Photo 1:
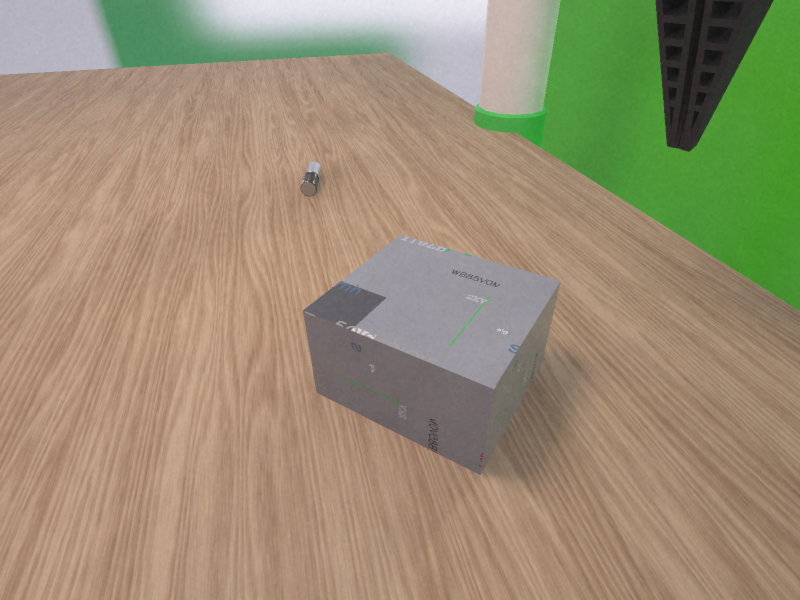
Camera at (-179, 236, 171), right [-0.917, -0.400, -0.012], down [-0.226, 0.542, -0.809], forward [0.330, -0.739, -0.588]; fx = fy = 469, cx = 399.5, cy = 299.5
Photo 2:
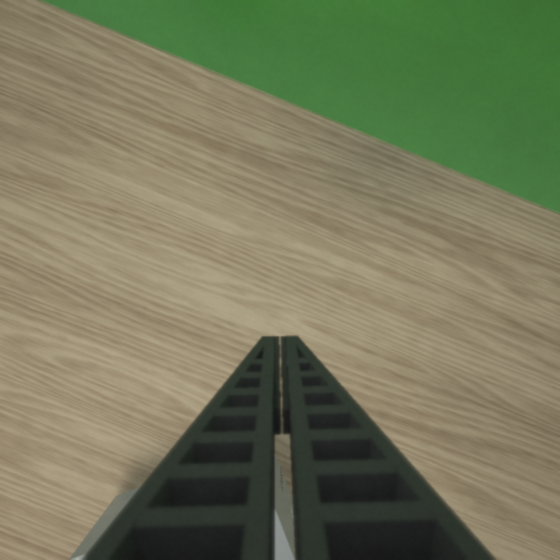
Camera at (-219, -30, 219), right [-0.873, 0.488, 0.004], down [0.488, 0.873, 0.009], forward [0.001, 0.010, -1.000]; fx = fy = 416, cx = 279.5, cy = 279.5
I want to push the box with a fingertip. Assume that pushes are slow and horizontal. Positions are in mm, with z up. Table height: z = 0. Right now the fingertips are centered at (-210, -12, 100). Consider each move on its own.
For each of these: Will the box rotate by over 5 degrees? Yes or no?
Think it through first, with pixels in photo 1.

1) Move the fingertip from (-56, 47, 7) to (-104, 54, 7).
Center of mass: (434, 338)
Path: (340, 304) to (411, 332)
Looking along the push, its line passes 17 mm left of the center of mass.
Pushing on the left turns it clockwise.
Answer: Yes

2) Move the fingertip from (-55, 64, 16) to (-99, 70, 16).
Center of mass: (434, 338)
Path: (322, 307) to (390, 334)
Looking along the push, its line passes 1 mm left of the center of mass.
That leaves almost no lever to turn it.
Answer: No

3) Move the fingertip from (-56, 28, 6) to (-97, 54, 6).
Center of mass: (434, 338)
Path: (355, 289) to (400, 330)
Looking along the push, its line passes 3 mm left of the center of mass.
That leaves almost no lever to turn it.
Answer: No

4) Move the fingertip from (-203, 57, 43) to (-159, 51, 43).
Center of mass: (434, 338)
Path: (624, 327) to (524, 296)
Looking along the push, its line passes 29 mm right of the center of mass.
Pushing on the right turns it counterclockwise.
Answer: Yes

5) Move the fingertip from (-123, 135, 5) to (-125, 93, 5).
Center of mass: (434, 338)
Path: (377, 465) to (421, 394)
Looking along the push, its line passes 1 mm right of the center of mass.
That leaves almost no lever to turn it.
Answer: No
